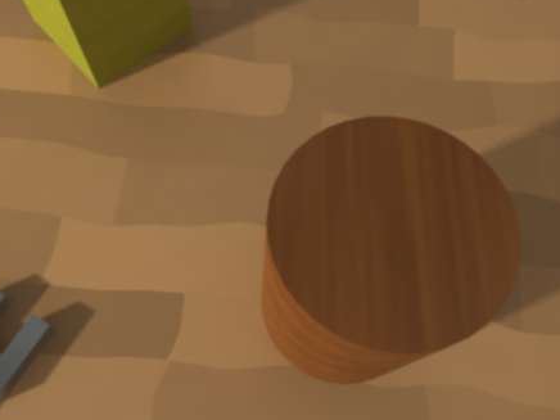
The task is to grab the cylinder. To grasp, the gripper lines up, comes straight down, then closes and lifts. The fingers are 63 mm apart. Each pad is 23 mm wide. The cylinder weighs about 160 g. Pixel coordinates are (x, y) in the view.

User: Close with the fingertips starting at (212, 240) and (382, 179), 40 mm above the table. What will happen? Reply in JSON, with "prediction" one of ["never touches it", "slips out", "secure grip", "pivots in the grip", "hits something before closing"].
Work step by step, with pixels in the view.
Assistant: Way in: a finger hits the cylinder at (438, 143).
Answer: {"prediction": "hits something before closing"}
